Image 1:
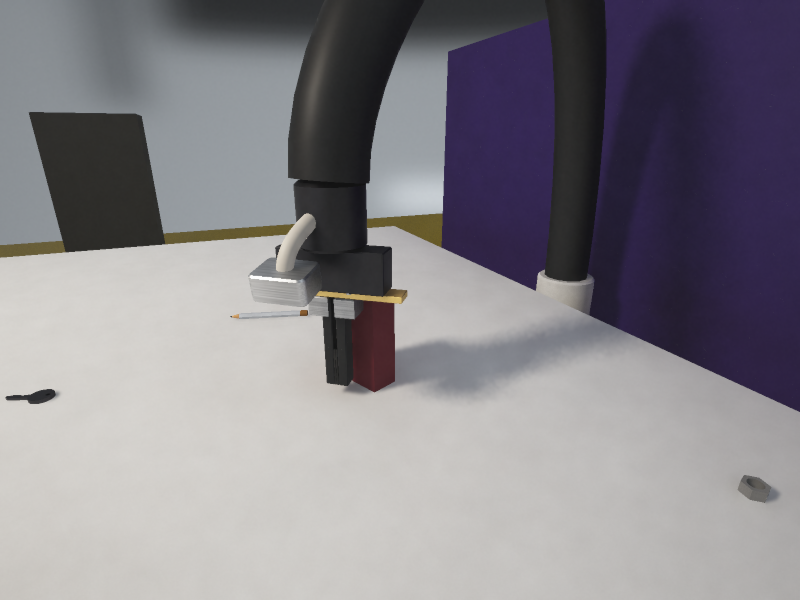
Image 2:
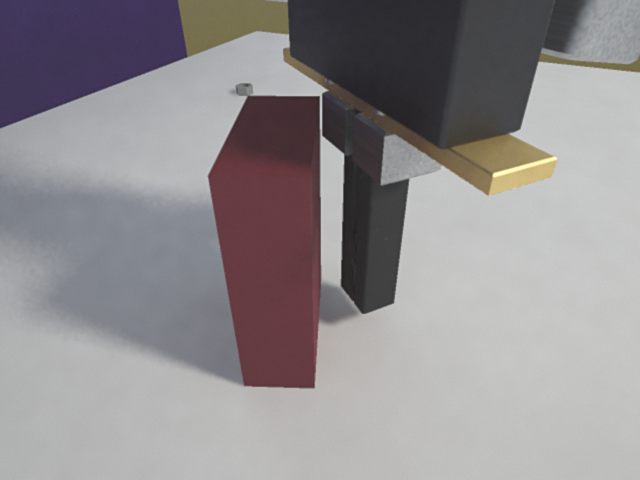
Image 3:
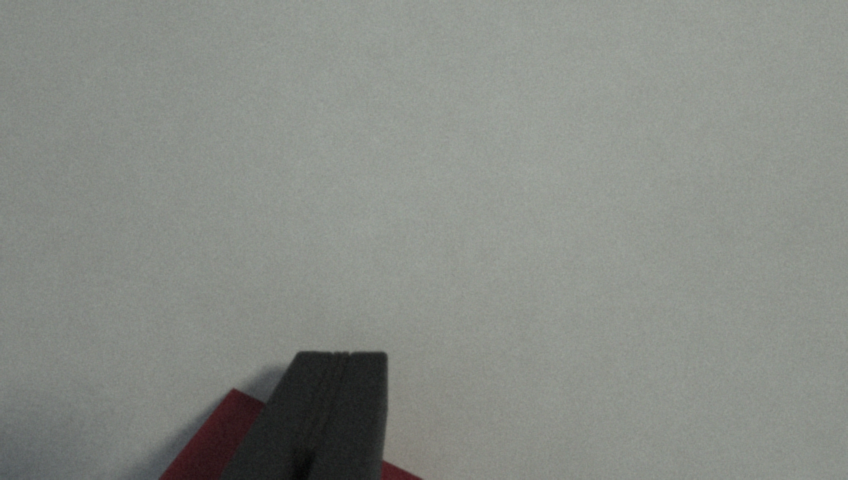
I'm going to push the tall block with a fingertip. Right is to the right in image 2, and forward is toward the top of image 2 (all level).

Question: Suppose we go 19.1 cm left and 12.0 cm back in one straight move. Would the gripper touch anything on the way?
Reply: Yes
